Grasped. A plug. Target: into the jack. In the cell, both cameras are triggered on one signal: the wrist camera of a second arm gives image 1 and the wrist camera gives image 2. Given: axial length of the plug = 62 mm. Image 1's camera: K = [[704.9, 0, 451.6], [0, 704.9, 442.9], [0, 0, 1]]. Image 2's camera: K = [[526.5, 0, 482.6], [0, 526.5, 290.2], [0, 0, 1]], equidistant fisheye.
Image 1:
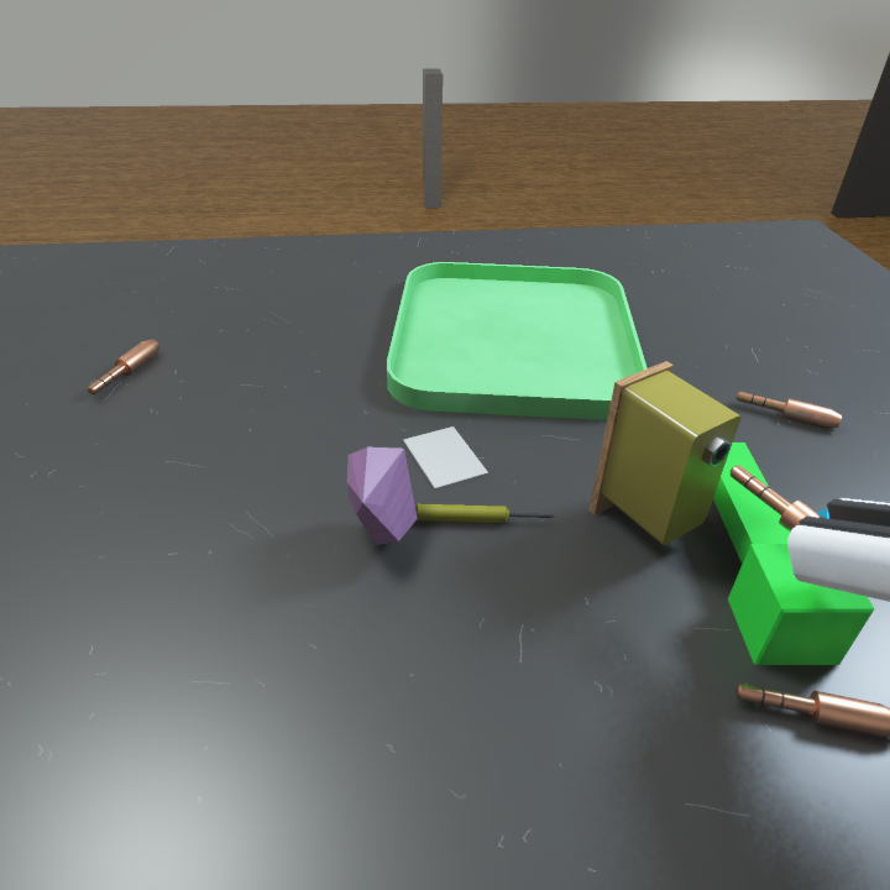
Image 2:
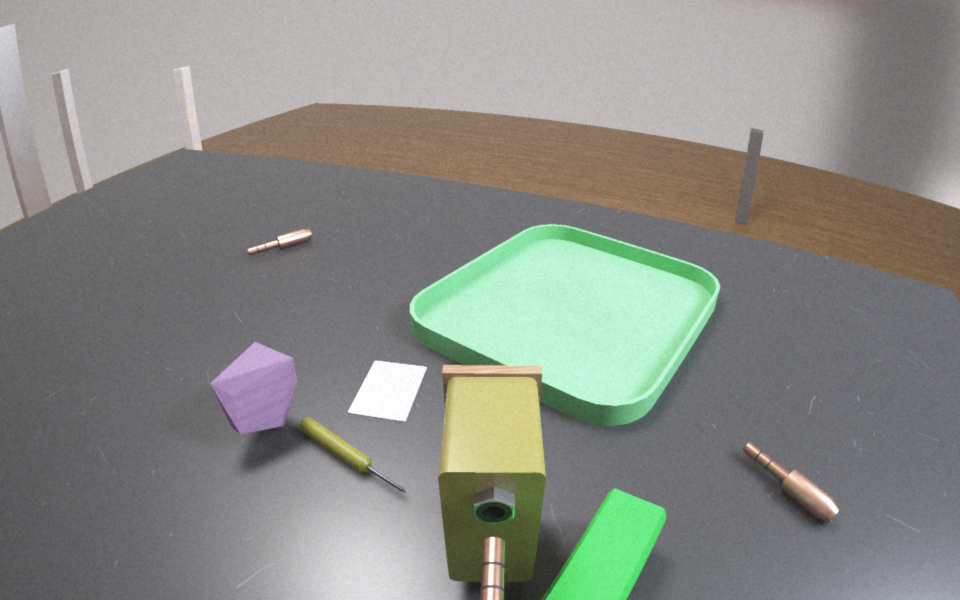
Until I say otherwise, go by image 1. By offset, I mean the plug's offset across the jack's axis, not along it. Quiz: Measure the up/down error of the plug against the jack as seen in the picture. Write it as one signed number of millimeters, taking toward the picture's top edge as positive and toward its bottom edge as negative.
-2 mm

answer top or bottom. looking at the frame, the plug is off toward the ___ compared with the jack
bottom

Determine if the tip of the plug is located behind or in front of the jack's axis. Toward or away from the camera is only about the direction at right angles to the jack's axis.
behind

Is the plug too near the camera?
No

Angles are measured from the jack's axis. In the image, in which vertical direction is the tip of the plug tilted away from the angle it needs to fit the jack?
Up

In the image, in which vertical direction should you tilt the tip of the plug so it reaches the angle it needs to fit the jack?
Down
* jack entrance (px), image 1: x=720, y=454
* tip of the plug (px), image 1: x=733, y=469
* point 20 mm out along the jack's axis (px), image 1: x=757, y=479
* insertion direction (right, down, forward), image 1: [-0.55, -0.53, 0.64]
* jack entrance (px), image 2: x=493, y=512
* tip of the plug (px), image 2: x=494, y=539
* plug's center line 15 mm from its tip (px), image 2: x=492, y=584
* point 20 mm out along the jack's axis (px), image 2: x=493, y=569
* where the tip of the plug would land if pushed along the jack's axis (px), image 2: x=494, y=518
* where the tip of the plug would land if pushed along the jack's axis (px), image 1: x=718, y=459

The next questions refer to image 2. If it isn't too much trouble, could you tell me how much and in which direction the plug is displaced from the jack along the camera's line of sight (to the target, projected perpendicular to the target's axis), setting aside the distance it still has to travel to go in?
3 mm away from the camera

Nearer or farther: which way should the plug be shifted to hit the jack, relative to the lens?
Nearer
